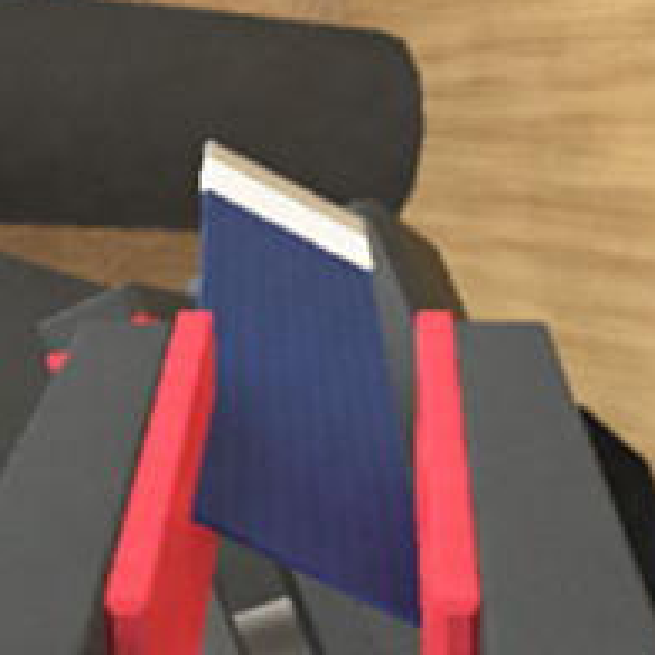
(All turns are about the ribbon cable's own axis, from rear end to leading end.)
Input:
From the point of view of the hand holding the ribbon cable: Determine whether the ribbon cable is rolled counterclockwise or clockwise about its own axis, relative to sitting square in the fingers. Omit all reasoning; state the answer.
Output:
clockwise

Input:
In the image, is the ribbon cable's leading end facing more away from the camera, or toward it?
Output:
away
